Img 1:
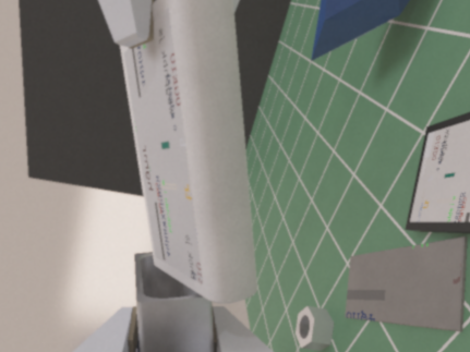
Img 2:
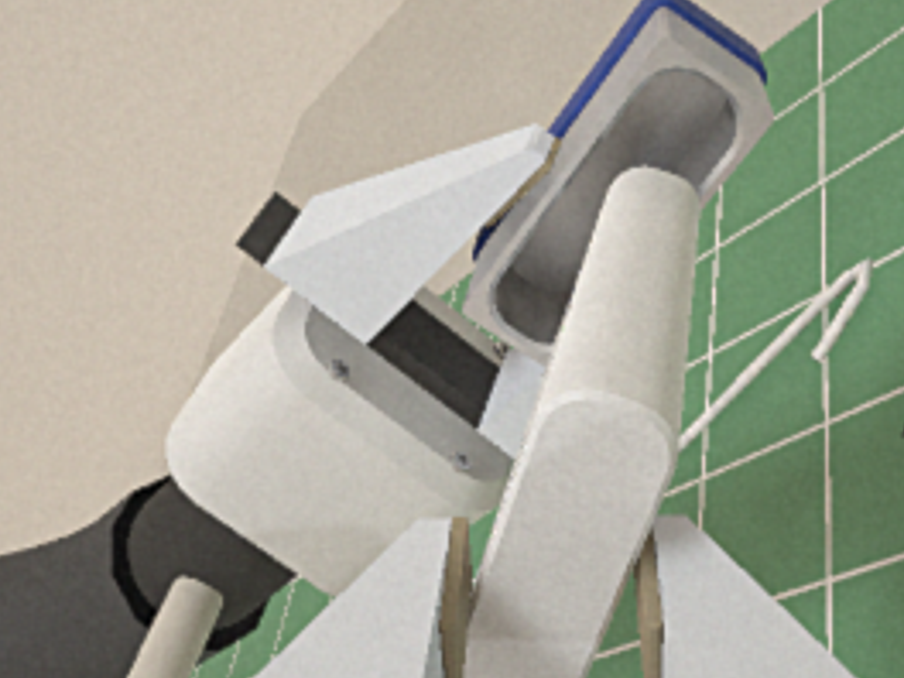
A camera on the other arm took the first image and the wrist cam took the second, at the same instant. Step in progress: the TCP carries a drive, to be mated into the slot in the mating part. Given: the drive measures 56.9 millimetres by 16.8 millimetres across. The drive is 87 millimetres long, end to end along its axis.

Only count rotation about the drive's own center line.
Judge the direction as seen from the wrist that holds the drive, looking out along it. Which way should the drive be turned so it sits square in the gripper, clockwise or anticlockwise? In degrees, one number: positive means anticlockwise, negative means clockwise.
19.1

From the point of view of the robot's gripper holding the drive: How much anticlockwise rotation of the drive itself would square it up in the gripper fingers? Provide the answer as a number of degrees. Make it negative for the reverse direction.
19.1

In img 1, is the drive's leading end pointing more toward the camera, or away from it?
away

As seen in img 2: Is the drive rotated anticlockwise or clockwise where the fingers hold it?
clockwise
